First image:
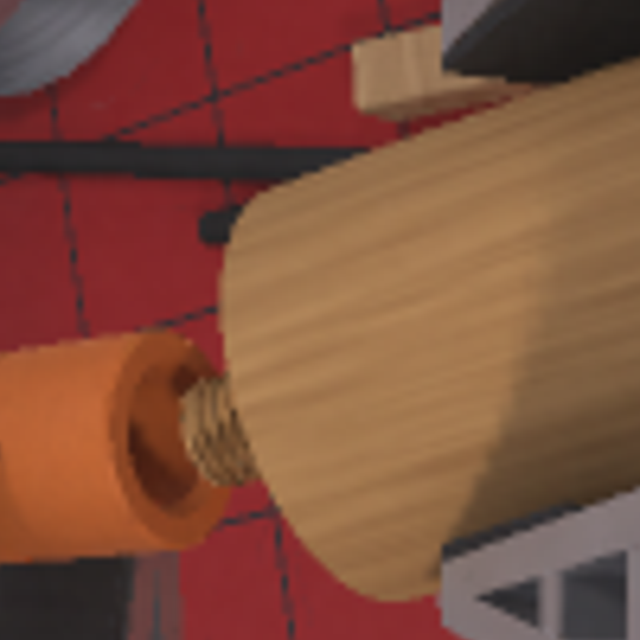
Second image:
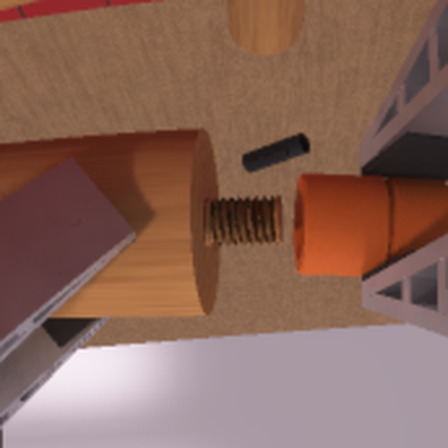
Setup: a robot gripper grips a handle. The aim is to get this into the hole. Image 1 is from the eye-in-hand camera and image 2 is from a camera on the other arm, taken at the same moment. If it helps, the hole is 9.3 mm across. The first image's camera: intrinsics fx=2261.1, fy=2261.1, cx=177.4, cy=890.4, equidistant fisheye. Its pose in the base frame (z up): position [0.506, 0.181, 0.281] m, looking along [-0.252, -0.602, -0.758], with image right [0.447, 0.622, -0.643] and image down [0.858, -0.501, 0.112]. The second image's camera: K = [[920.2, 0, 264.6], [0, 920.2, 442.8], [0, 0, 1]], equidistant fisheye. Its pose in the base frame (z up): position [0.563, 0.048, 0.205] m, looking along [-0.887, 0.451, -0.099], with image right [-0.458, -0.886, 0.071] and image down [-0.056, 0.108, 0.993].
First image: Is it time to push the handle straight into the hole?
Not yet. Swing the handle's rear end 10° toward the bottom of the picture and 2° nearer to the camera, pivoting on its tip. Then guide it straight in.
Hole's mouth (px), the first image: (175, 438)
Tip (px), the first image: (211, 436)
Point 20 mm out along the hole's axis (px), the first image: (420, 413)
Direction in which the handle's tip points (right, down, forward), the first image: [-0.79, 0.15, 0.59]
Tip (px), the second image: (281, 220)
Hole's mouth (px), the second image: (299, 223)
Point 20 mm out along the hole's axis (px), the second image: (169, 221)
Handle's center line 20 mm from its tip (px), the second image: (154, 223)
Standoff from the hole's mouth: 0.003 m
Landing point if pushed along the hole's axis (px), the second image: (299, 220)
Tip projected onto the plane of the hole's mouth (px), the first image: (179, 439)
